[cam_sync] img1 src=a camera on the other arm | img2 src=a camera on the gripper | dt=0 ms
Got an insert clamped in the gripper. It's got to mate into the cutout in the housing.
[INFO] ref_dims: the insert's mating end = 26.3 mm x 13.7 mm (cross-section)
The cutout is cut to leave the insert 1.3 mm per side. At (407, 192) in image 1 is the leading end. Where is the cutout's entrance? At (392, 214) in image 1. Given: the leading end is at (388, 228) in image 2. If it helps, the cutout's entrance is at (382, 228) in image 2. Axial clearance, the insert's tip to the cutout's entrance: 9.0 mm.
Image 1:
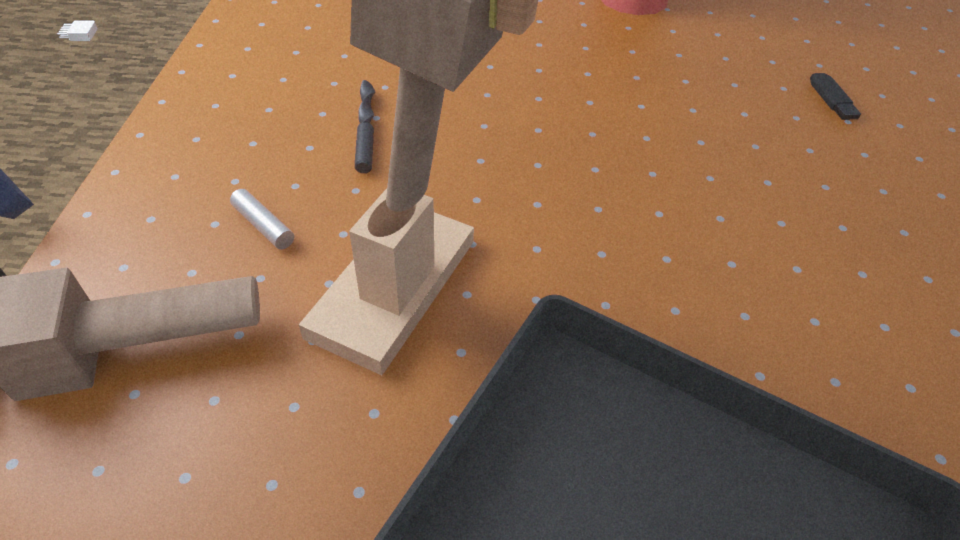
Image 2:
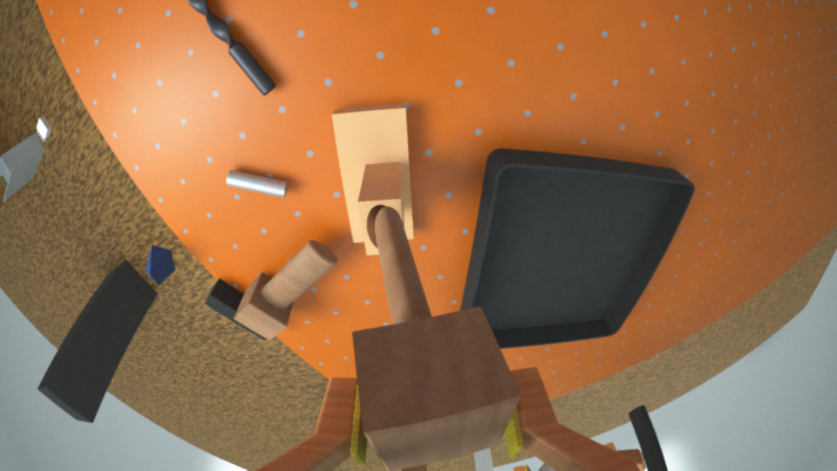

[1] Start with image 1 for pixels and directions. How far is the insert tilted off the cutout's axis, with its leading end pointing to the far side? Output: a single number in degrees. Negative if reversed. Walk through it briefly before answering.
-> If it were straight, the insert would be seen about 48° from end-on
It's seen about 44° from end-on
Its back end leans 48 - 44 = 4° to the near side, so its leading end points to the far side
So: 4
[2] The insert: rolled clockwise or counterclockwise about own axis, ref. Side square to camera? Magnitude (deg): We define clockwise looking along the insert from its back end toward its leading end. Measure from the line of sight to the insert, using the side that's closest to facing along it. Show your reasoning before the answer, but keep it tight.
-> Across its leading end, its midline runs from (395, 187) to (419, 198)
Square to the camera, that would run from (393, 190) to (420, 194)
So it's rolled about 23° clockwise
So: clockwise, 23°
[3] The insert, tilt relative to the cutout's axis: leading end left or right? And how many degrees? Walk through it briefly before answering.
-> Leading end at (407, 192)
50 mm back along its center line: (421, 96)
If it were straight, that would be at (401, 88)
The difference has a component of 19.0 px right
At about 2.82 px/mm, that's 19.0 / 2.82 = 6.7 mm
Its back end leans asin(6.7 / 50) = 8° that way, so its leading end points left
So: left, 8°
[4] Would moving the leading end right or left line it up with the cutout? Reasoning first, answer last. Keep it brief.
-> Leading end at (407, 192), cutout at (392, 214)
Gap along the axis ≈ 9.0 mm
Pushed straight in, it lands at (408, 208)
Its miss has a component of 16.0 px right
Scale that way ≈ 2.38 px/mm
Offset = 16.0 / 2.38 = 6.7 mm
So: left
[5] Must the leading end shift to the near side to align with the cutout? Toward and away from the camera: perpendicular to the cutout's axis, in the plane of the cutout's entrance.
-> yes
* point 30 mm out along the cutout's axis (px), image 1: (387, 158)
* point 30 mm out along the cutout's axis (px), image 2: (380, 267)
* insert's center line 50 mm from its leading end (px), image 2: (407, 305)
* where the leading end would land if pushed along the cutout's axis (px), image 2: (389, 218)
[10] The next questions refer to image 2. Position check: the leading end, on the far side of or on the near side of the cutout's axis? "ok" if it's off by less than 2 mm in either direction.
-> near side
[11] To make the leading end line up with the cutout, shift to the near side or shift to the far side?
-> far side
